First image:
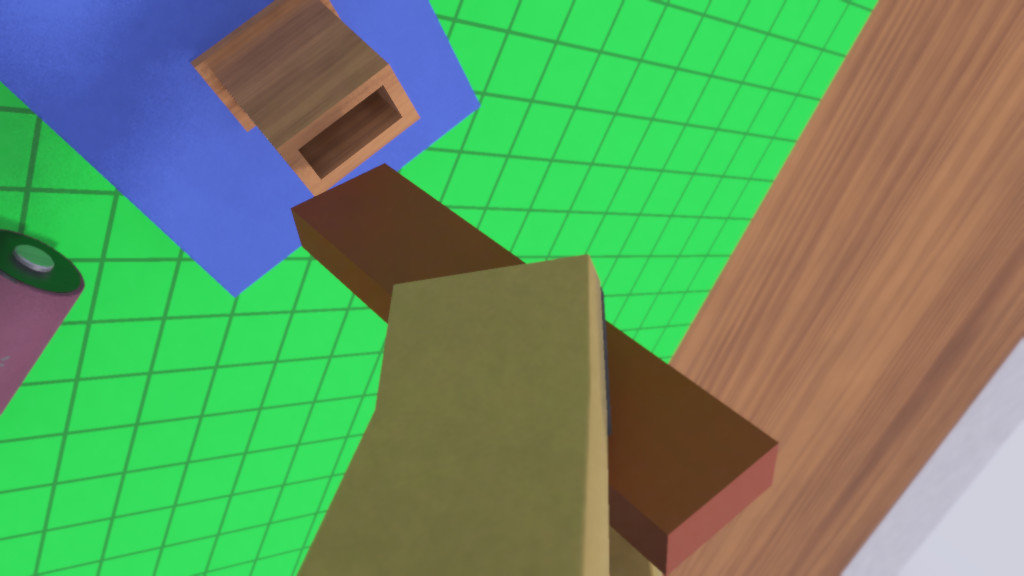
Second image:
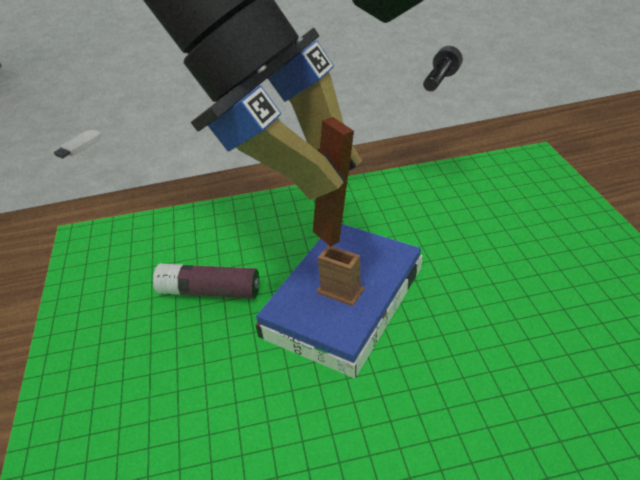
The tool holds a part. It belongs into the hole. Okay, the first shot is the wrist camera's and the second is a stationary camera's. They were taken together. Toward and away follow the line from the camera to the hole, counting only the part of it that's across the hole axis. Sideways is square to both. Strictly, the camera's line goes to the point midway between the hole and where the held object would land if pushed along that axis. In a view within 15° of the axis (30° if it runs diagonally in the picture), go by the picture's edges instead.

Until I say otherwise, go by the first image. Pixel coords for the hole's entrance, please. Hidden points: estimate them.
(351, 133)
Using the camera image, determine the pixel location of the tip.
(343, 204)
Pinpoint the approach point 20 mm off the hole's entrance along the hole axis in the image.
(412, 197)
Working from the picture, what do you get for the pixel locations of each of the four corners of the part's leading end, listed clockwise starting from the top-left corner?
(290, 208), (384, 162), (392, 201), (301, 246)
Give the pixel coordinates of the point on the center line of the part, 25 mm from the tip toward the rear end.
(437, 279)
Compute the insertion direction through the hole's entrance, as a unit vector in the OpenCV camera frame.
[-0.56, -0.58, 0.59]
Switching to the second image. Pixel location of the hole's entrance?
(338, 256)
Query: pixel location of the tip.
(325, 237)
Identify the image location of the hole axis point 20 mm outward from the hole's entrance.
(337, 231)
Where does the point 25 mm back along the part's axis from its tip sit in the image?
(329, 204)
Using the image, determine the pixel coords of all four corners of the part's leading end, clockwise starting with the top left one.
(312, 231), (321, 227), (339, 242), (330, 246)
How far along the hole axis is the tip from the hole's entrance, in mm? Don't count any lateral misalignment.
12 mm
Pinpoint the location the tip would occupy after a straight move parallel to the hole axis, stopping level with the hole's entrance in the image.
(326, 252)
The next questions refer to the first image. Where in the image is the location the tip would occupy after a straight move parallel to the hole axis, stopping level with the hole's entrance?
(309, 164)
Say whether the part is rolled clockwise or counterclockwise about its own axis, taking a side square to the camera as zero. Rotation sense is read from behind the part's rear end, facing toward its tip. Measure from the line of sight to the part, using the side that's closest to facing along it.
Clockwise
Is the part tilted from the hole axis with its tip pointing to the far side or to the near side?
Far side
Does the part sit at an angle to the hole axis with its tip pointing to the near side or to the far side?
Far side
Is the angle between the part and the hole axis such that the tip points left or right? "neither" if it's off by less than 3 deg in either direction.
Left
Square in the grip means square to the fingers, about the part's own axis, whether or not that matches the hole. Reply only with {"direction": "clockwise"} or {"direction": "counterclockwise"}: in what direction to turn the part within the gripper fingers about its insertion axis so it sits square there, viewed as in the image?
{"direction": "counterclockwise"}
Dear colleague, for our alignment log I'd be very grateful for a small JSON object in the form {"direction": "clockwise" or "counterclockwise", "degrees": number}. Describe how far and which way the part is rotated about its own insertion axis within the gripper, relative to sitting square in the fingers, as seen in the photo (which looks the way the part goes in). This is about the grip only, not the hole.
{"direction": "clockwise", "degrees": 21}
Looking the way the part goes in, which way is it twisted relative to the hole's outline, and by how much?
Clockwise, 20°
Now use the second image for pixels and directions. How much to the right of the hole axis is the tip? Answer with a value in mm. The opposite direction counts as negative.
-7
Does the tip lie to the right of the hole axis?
No
